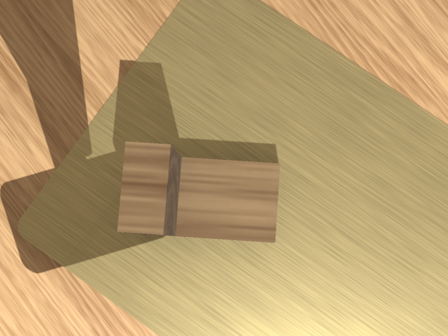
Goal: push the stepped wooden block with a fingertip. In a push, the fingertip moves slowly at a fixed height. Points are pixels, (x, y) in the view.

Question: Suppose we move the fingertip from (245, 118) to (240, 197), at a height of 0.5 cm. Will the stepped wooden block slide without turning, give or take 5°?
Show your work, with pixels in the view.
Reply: In the view, it goes mostly down.
The center of mass is at (183, 195). Projected to the push's height, it's at (187, 198).
The push's line passes right of the center of mass.
Pushing down, right of the center of mass, turns it clockwise.
Answer: No.
